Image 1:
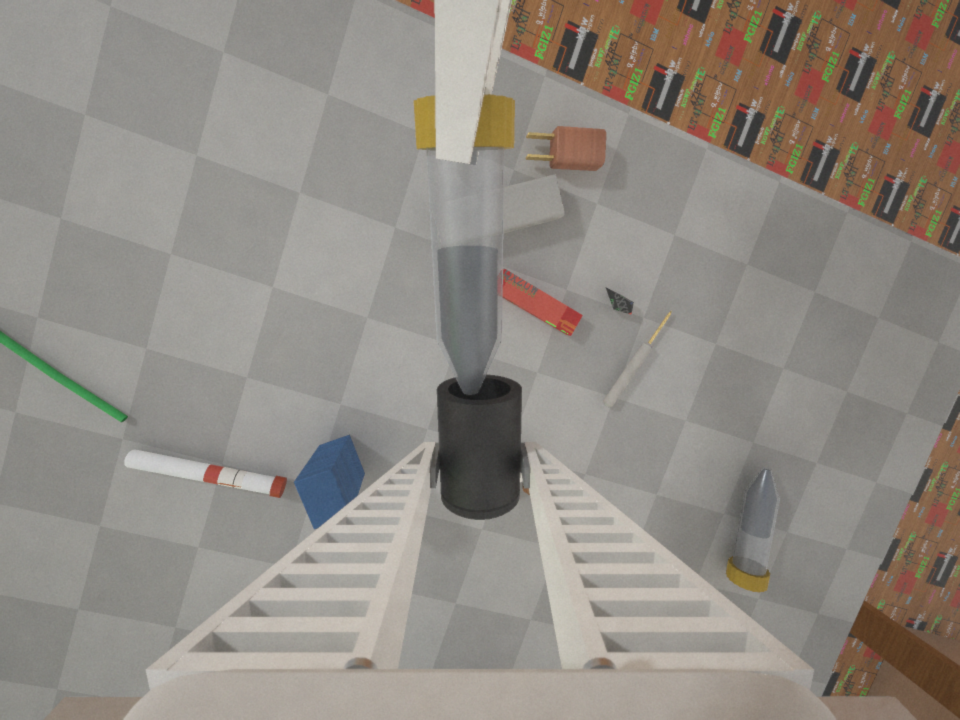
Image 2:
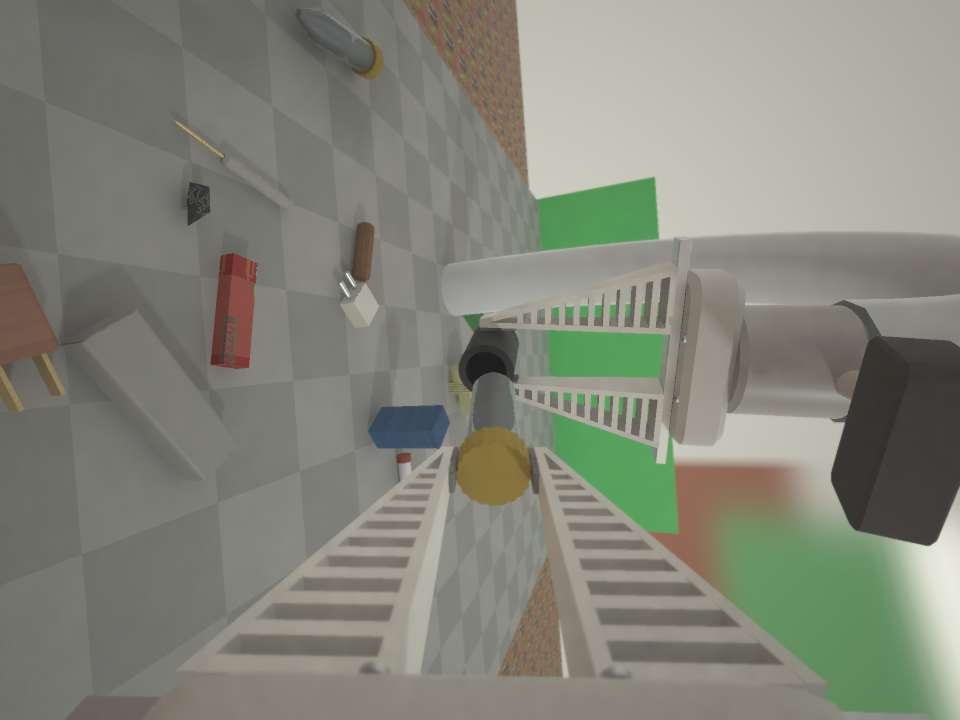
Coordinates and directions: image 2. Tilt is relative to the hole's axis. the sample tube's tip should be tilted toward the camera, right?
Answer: yes

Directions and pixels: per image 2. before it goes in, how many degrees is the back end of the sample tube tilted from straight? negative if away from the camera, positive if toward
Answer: +2°

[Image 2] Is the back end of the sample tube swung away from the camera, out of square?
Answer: No

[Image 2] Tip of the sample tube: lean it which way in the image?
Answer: Right

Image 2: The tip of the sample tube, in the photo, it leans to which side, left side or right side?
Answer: left

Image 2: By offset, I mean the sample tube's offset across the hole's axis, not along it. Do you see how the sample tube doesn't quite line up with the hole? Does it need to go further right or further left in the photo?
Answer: It needs to go further left.

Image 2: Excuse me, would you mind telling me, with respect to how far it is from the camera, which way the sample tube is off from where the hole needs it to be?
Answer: Too far from the camera

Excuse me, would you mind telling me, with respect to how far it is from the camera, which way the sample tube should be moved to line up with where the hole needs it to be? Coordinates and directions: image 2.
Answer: Nearer the camera
